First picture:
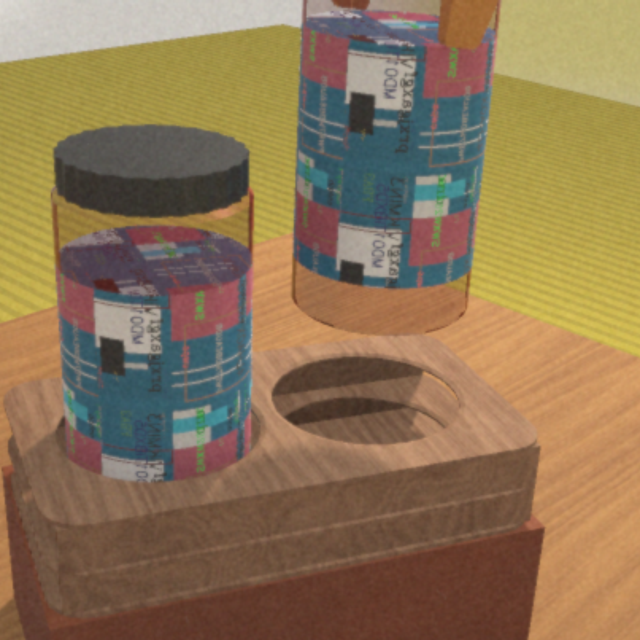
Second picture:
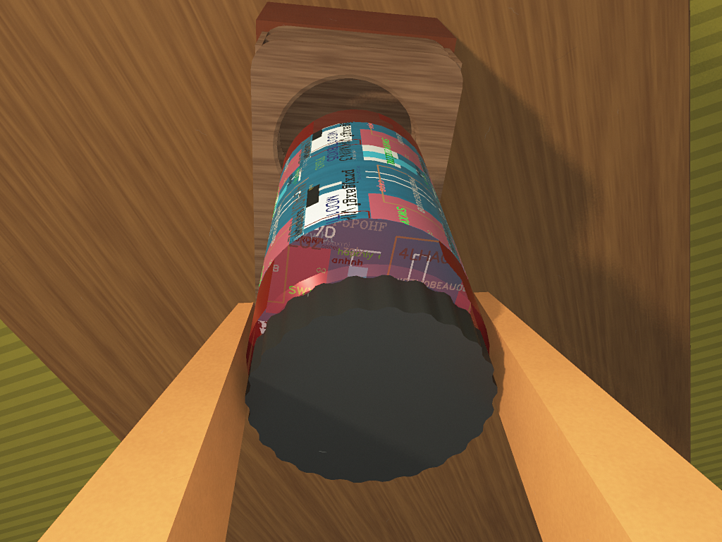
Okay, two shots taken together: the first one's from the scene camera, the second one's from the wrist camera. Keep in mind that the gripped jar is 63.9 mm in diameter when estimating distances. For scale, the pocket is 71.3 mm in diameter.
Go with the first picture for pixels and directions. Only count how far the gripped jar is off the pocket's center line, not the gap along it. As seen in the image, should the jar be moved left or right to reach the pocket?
Left
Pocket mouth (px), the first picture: [365, 395]
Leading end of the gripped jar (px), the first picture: [379, 302]
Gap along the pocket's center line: 39 mm
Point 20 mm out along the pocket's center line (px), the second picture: [348, 166]
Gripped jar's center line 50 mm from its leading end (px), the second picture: [358, 234]
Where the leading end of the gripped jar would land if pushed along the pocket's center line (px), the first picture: [372, 396]
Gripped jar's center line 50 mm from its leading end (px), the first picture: [389, 167]
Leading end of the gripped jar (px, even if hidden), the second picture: [353, 179]
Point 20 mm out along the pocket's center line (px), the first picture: [368, 347]
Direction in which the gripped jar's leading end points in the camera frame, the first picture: [-0.06, 0.89, 0.44]
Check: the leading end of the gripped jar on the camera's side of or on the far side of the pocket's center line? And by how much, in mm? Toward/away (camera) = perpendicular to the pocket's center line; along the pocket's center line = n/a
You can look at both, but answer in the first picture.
Camera's side, 1 mm
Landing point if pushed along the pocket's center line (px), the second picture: [350, 146]
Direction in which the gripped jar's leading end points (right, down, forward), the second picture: [-0.04, -0.56, 0.83]
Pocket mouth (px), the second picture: [347, 150]
